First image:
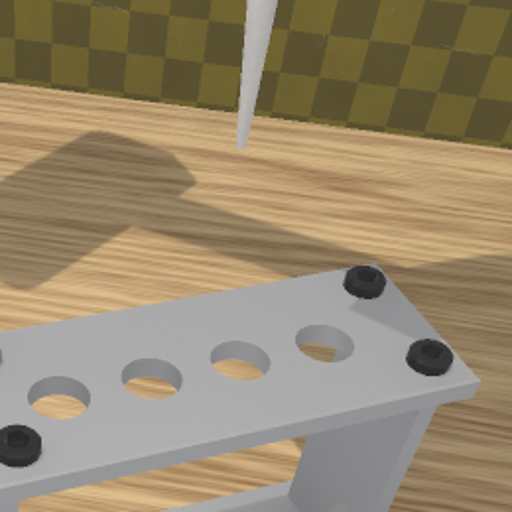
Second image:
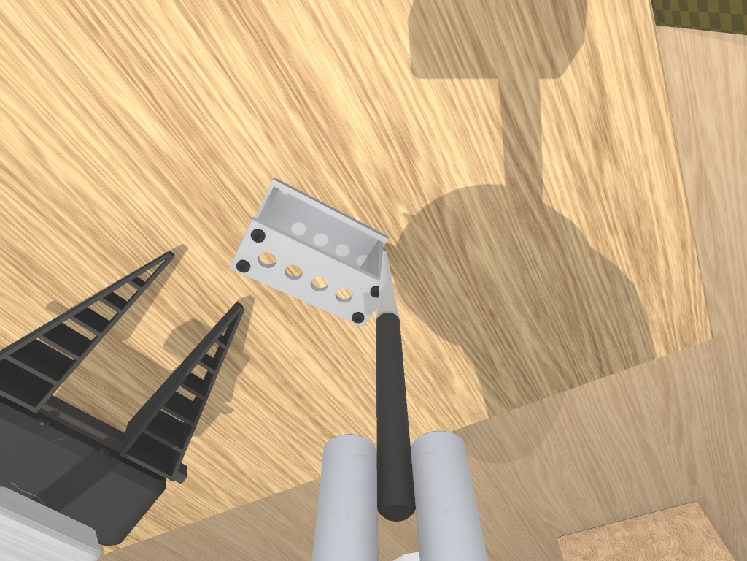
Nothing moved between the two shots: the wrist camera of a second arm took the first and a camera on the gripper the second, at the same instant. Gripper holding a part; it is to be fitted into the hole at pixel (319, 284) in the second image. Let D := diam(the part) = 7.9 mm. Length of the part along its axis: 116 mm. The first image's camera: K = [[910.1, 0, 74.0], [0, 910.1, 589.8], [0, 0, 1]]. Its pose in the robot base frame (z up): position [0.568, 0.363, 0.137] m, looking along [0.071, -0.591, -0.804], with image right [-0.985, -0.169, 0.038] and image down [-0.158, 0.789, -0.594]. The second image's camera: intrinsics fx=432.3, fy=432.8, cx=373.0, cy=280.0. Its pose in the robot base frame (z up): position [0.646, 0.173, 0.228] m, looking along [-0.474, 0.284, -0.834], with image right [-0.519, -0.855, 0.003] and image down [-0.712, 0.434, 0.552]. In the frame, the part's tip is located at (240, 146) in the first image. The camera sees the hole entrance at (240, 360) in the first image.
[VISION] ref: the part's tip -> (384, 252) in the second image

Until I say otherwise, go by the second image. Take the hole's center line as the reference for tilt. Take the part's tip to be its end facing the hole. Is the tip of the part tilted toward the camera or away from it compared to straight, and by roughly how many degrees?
Away from the camera, 2°

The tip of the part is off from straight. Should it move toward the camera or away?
toward

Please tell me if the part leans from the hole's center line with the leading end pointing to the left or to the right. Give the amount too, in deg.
0°

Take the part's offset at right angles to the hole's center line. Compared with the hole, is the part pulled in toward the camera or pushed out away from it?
Pulled in

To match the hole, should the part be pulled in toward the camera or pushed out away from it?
Pushed out
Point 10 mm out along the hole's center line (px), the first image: (254, 300)
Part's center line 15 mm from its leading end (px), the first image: (256, 44)
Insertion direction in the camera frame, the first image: [-0.04, 0.59, 0.80]
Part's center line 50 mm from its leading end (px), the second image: (387, 320)
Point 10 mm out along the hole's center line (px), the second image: (317, 296)
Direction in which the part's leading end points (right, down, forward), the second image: [0.00, -0.52, 0.86]
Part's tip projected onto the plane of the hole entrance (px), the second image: (384, 240)
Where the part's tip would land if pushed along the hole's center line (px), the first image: (229, 208)
